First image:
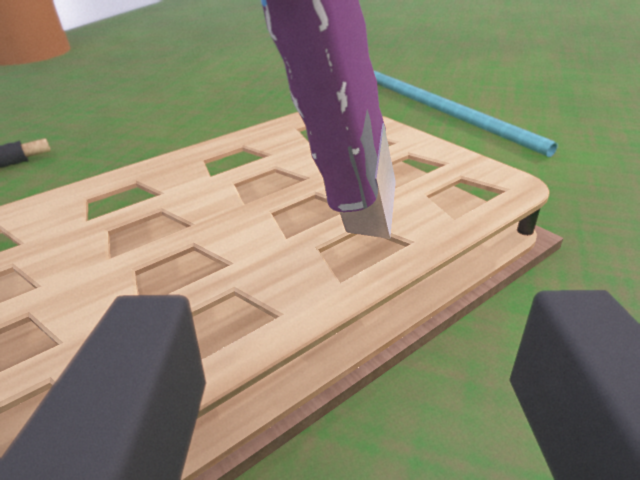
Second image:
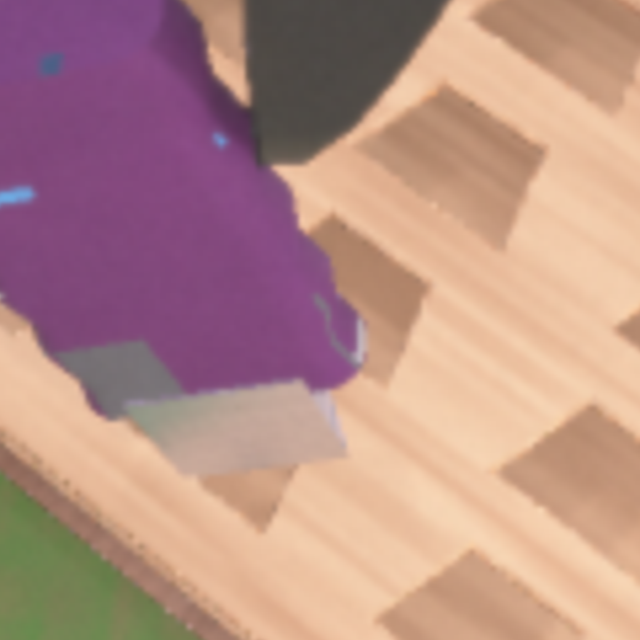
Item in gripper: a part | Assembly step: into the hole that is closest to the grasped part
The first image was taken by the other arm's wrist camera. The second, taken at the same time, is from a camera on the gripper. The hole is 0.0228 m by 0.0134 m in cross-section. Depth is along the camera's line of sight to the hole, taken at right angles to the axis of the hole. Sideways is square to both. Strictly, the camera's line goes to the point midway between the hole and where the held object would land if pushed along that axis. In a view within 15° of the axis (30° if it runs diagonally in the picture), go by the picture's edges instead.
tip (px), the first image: (371, 212)
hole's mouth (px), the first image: (358, 247)
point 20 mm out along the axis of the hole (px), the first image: (359, 176)
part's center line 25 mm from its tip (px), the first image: (349, 128)
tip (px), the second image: (268, 426)
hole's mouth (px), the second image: (224, 427)
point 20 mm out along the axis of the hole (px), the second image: (200, 373)
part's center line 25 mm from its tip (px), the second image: (192, 319)
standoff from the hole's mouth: 6.8 mm
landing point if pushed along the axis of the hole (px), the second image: (274, 443)
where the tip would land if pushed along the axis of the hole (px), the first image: (371, 234)
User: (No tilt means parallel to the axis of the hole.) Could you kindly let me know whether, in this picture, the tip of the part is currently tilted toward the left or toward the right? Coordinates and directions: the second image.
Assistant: The tip is tilted toward the right.
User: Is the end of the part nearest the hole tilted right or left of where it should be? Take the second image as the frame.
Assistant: right
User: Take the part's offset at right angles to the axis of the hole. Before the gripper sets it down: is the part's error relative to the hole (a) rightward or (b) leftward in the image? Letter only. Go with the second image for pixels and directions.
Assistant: a
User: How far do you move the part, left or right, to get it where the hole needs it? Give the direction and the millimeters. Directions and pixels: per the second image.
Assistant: 4.7 mm left
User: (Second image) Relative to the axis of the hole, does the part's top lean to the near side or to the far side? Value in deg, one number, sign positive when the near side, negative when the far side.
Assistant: -14
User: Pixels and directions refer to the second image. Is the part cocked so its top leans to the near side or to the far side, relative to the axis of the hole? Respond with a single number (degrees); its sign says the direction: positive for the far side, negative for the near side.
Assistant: 14
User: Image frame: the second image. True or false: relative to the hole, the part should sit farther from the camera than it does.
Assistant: True
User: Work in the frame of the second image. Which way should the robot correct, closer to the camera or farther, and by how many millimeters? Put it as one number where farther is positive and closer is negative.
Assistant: +4.3 mm
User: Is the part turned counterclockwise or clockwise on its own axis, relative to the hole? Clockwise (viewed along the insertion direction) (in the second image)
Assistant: counterclockwise
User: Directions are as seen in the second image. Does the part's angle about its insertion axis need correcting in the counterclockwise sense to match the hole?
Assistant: No.
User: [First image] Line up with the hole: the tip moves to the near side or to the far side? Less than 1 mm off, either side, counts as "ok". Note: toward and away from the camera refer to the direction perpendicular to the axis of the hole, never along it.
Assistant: near side
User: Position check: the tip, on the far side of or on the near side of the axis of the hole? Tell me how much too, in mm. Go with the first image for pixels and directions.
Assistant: 5.6 mm to the far side
